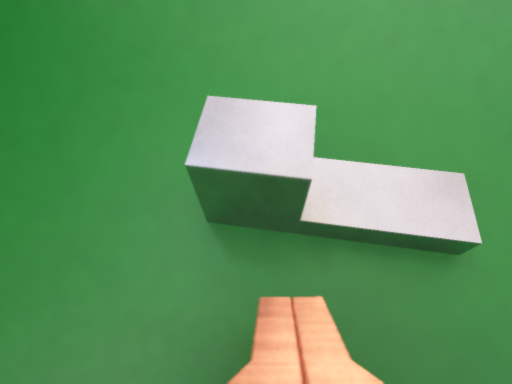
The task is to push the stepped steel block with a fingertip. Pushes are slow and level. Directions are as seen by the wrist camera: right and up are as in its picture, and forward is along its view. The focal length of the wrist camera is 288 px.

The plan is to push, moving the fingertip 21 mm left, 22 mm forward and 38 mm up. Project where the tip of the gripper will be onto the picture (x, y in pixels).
(223, 190)

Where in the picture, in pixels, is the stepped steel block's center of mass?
(301, 182)

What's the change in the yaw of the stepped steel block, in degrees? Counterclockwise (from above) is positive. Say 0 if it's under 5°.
-17

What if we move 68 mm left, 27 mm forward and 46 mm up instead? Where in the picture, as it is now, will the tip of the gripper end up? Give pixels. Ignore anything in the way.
(97, 168)
